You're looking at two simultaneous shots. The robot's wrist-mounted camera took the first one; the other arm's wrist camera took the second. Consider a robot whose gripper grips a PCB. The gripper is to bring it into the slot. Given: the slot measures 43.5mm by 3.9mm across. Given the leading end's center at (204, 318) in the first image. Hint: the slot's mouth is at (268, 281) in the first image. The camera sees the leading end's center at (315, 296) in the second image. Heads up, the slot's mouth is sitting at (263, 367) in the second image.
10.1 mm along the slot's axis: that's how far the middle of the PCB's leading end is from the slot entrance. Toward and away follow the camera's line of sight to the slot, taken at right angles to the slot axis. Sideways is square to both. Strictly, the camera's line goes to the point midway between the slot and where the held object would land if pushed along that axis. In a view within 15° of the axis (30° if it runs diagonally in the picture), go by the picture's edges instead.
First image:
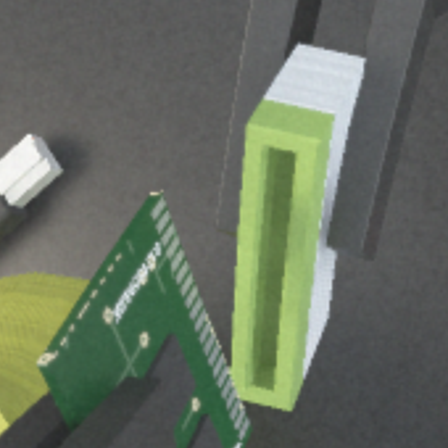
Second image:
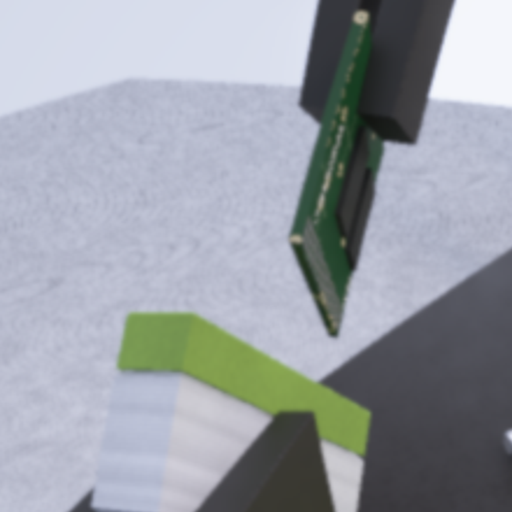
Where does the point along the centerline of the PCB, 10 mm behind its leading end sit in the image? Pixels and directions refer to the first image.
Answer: (177, 367)
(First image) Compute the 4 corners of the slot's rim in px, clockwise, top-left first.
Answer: (266, 149), (295, 156), (272, 394), (248, 388)
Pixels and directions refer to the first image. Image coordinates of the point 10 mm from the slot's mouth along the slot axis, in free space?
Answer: (247, 327)
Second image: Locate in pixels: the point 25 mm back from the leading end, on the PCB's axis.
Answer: (358, 132)
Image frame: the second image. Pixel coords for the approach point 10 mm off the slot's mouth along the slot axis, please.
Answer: (276, 296)
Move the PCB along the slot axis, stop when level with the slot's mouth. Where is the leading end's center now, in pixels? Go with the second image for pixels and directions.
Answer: (302, 368)
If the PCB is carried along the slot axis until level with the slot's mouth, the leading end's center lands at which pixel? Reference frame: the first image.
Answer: (227, 272)
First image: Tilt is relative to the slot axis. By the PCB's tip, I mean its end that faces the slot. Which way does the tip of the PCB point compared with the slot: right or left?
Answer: Right
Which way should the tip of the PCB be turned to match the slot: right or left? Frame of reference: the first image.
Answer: Left
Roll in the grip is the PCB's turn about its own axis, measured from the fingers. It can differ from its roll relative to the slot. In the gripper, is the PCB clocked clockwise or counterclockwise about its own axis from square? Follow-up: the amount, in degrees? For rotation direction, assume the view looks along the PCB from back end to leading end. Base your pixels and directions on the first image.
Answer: counterclockwise, 4.1°
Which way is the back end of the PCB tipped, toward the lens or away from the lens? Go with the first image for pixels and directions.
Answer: Away from the lens
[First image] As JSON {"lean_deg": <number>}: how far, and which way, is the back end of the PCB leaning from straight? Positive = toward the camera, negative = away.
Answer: {"lean_deg": -1.8}
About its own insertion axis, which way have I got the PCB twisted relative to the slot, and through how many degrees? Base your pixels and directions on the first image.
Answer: Counterclockwise, through 19.9 degrees.
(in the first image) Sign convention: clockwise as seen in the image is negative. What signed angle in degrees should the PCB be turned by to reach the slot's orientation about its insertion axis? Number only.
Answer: -19.9
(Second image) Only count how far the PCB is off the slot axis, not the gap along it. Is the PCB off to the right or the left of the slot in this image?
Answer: The right
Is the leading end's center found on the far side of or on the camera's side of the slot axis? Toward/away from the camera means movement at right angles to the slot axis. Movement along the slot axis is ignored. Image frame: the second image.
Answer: camera's side
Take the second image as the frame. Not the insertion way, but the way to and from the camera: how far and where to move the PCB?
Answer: 3 mm farther from the camera
